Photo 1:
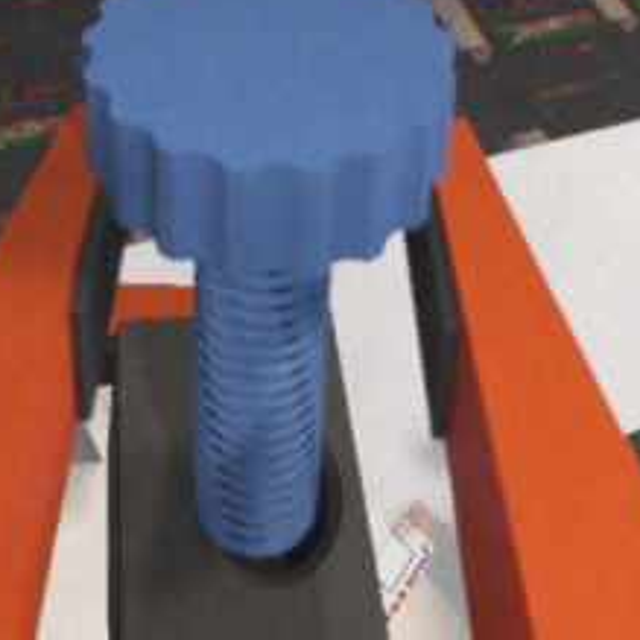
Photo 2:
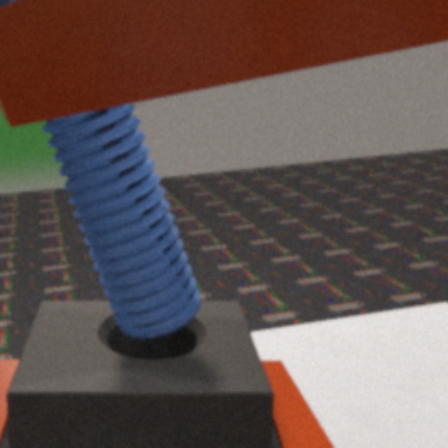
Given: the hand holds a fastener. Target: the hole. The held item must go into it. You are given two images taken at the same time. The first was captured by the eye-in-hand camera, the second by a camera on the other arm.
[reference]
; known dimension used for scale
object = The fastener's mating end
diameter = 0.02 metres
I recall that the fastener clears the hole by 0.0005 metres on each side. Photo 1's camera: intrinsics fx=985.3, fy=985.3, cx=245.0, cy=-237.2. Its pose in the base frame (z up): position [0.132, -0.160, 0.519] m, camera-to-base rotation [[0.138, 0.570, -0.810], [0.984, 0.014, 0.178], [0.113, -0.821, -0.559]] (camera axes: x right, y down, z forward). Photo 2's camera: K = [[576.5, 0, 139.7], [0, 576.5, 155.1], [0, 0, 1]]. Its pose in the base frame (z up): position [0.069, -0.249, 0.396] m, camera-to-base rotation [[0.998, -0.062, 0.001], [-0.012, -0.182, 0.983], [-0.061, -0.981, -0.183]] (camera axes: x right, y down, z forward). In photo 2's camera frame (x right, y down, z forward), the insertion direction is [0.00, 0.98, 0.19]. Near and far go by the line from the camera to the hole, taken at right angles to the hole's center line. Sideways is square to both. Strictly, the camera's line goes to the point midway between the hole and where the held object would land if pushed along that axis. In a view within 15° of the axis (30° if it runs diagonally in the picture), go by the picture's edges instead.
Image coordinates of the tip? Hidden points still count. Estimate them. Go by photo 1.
[256, 494]
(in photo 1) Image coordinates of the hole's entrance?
[267, 490]
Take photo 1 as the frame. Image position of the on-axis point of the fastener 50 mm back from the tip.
[262, 250]
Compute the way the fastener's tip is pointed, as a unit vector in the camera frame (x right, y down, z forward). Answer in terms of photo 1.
[-0.01, 0.94, 0.34]
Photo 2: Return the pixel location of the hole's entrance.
[152, 330]
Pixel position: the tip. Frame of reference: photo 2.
[160, 314]
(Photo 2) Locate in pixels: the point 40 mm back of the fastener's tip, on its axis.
[100, 149]
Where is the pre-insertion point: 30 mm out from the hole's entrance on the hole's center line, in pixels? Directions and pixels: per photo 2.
[152, 205]
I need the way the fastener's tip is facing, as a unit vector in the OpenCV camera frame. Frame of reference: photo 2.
[0.32, 0.92, 0.23]
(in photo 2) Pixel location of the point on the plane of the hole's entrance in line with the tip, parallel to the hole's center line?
[160, 336]
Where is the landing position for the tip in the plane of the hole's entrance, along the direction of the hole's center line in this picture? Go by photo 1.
[252, 506]
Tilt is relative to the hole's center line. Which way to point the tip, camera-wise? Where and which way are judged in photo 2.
Toward the camera.
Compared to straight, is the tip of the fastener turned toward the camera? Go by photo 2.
No
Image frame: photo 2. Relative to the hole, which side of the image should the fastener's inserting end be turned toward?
Left
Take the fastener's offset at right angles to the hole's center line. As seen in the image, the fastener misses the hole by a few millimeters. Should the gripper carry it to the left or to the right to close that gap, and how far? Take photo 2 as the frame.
To the left, 1.9 mm
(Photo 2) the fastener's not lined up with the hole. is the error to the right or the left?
to the right
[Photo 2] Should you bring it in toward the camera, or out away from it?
Out away from it
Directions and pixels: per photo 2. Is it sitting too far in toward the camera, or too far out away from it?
Too far in toward the camera
